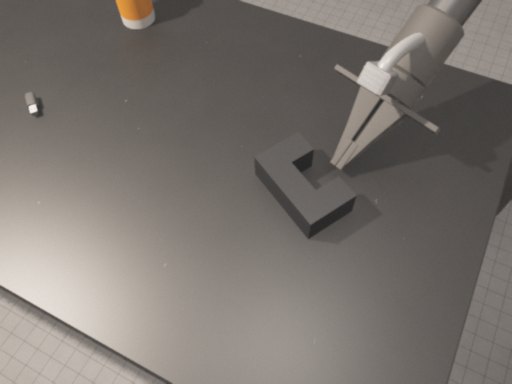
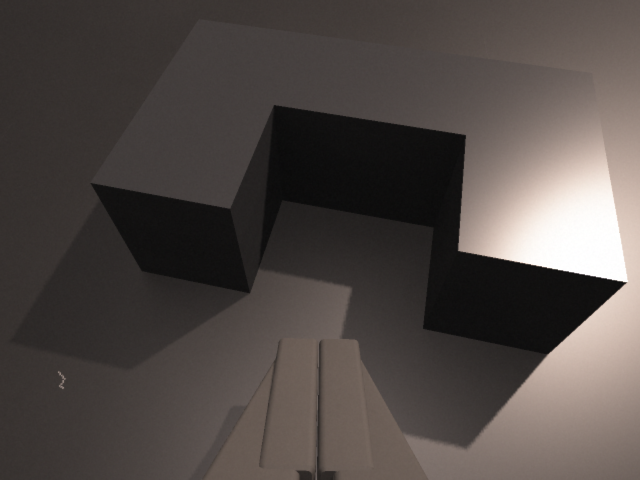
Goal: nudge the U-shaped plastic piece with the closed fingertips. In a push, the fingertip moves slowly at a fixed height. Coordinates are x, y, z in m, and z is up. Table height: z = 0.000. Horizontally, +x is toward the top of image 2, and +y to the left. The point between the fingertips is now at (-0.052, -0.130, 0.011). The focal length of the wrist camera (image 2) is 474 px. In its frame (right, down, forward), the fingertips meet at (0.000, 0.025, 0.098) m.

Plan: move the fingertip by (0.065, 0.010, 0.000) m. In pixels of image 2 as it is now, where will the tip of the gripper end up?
(282, 142)

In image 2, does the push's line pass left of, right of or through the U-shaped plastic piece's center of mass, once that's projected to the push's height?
Left of it

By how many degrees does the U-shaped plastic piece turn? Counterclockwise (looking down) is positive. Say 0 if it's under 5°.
-19
